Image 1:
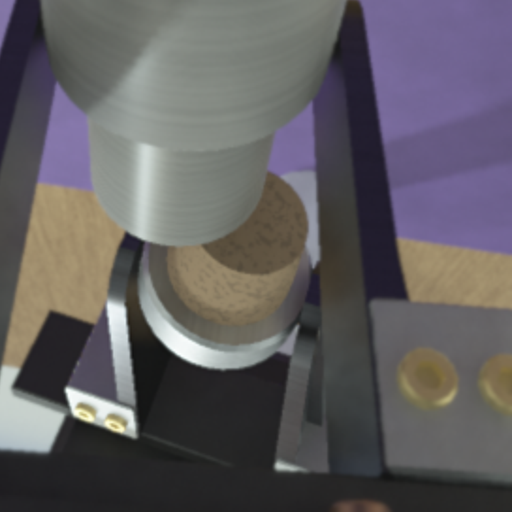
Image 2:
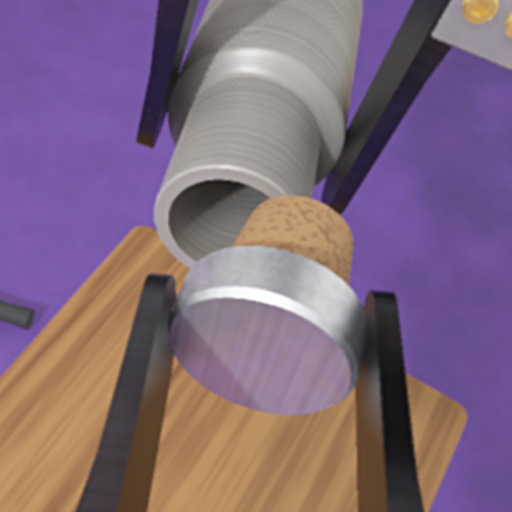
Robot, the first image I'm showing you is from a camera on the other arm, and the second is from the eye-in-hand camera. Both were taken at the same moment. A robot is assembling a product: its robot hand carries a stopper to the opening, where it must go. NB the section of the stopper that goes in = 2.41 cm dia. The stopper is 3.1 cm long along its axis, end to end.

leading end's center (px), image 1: [250, 217]
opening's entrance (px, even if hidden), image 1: [178, 170]
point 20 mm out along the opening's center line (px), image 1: [173, 228]
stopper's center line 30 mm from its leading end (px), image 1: [220, 285]
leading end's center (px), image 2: [299, 238]
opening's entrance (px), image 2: [228, 229]
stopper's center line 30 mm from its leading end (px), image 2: [258, 358]
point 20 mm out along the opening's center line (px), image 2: [208, 301]
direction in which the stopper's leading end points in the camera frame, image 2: [0.27, -0.77, 0.58]
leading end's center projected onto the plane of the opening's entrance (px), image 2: [301, 228]
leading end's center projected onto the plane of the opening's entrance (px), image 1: [252, 209]
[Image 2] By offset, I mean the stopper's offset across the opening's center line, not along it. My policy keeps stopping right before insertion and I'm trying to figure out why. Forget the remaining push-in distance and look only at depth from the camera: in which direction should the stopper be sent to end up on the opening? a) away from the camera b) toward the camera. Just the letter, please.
a
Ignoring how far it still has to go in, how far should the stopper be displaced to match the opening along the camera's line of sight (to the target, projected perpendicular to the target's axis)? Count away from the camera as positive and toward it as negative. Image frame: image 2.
+5 mm
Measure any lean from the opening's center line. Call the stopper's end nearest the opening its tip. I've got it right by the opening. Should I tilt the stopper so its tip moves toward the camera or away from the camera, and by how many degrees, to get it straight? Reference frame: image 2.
Tip away from the camera, 3°
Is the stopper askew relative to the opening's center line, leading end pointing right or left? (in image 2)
right
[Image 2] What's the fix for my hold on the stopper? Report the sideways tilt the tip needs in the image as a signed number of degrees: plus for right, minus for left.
-6°
